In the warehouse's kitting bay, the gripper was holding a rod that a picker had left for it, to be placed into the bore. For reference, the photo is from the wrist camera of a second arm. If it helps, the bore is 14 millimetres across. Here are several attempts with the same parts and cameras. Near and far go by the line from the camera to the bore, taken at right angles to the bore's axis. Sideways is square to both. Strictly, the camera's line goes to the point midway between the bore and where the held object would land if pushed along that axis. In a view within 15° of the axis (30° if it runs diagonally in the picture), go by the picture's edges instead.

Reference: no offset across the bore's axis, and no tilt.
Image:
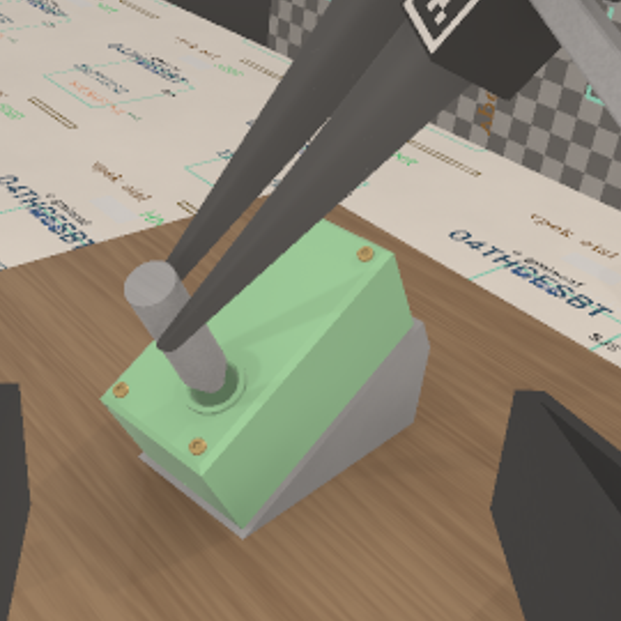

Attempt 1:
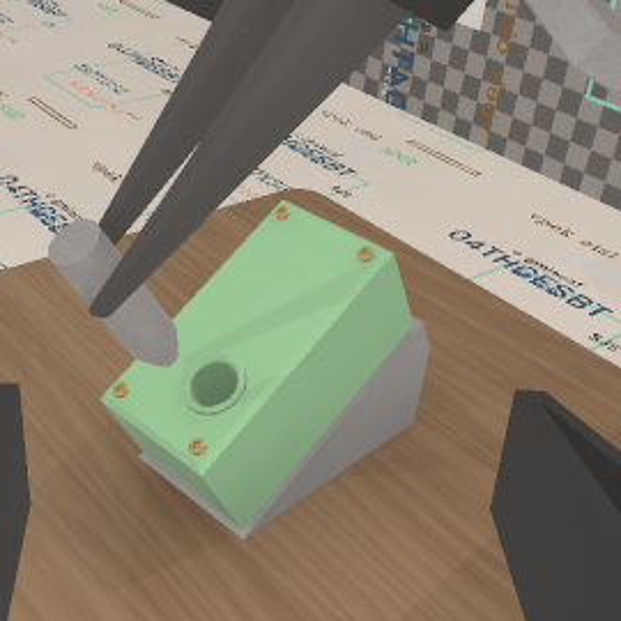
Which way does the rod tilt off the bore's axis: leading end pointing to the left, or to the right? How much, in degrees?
4° right
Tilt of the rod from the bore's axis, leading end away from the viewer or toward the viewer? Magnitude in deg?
5° toward
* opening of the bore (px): (212, 382)
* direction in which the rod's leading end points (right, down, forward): [0.40, 0.56, 0.72]

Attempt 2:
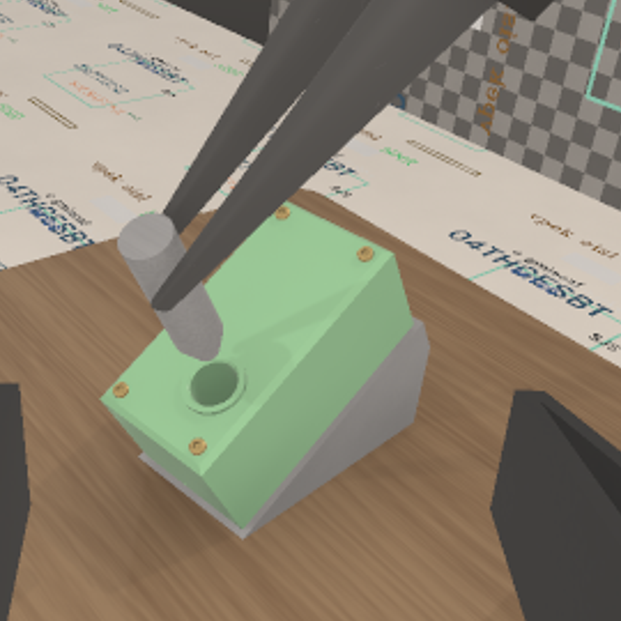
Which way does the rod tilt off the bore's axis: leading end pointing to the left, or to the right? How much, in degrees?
2° left
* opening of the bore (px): (212, 382)
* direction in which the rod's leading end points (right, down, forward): [0.28, 0.55, 0.78]

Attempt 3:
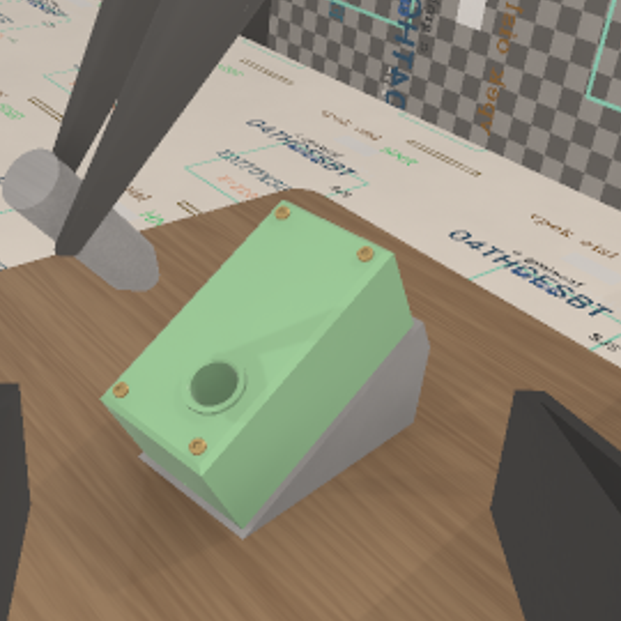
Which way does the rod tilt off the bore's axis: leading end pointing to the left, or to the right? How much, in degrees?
11° right
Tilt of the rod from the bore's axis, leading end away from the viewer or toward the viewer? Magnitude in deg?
6° away
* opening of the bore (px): (212, 382)
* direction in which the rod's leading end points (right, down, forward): [0.42, 0.36, 0.83]

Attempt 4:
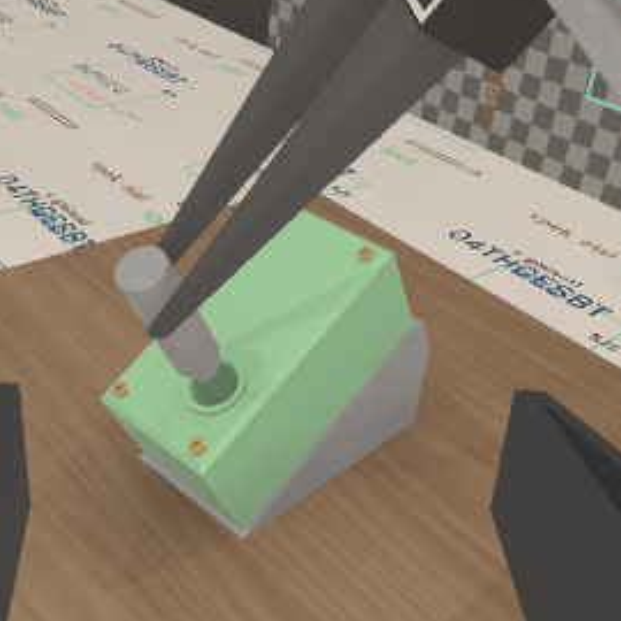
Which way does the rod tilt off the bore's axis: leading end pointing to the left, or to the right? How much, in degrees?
0°
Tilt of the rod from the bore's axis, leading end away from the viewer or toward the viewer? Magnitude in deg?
0°
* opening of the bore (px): (212, 382)
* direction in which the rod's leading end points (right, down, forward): [0.31, 0.54, 0.78]

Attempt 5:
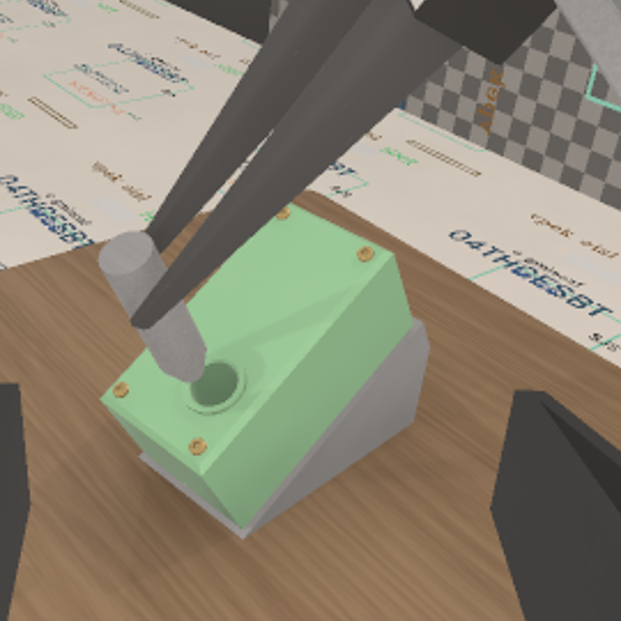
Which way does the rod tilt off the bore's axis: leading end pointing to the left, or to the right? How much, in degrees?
3° left
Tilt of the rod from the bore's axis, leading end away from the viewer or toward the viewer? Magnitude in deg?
4° toward
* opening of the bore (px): (212, 382)
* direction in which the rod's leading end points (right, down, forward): [0.30, 0.61, 0.74]
